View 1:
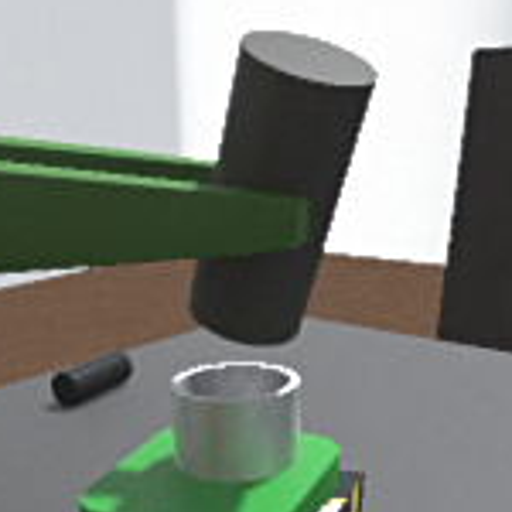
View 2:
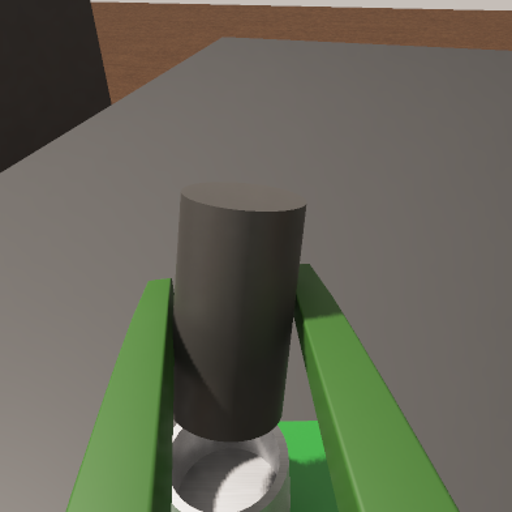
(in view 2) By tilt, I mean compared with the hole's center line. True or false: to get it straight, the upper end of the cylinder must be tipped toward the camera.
True
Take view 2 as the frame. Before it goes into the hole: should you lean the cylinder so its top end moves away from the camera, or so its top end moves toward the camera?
toward
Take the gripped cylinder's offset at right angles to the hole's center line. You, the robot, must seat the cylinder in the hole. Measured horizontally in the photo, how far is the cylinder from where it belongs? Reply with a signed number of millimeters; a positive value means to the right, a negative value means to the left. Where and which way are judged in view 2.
+2.0 mm
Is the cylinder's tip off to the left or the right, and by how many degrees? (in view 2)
The left, 11°
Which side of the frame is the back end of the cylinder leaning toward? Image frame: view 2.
Right
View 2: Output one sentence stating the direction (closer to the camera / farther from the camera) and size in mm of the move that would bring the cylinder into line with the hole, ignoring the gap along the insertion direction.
Move it 2.7 mm closer to the camera.
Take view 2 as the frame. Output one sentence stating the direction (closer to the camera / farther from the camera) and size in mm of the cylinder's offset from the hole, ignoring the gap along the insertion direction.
The cylinder is 2.7 mm farther from the camera.
